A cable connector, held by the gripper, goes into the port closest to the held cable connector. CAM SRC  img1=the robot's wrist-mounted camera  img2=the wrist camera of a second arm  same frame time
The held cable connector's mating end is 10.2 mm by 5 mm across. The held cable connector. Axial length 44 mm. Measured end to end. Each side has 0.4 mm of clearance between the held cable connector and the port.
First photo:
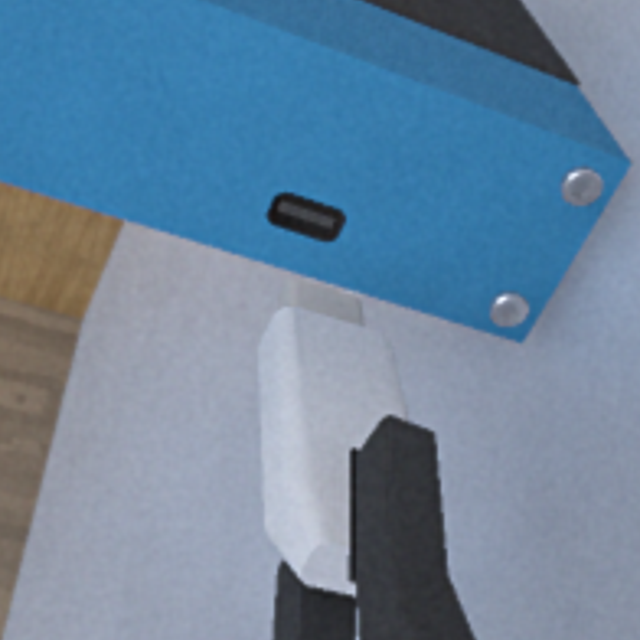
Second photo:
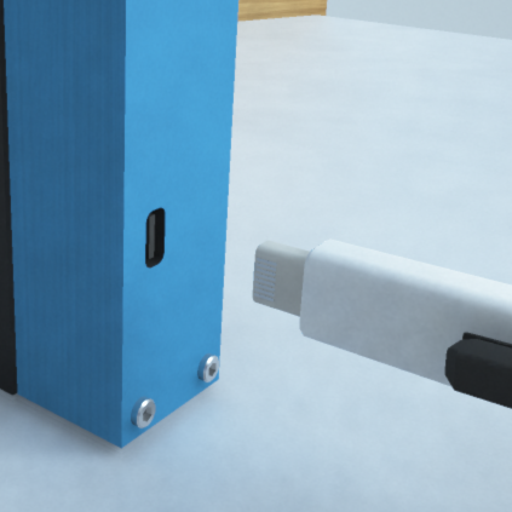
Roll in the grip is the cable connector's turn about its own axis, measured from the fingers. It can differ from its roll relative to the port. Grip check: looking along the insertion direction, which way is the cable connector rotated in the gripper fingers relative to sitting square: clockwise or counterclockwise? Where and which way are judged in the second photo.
Counterclockwise
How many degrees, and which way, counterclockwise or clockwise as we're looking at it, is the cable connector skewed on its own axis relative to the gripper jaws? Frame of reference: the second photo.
3 degrees counterclockwise
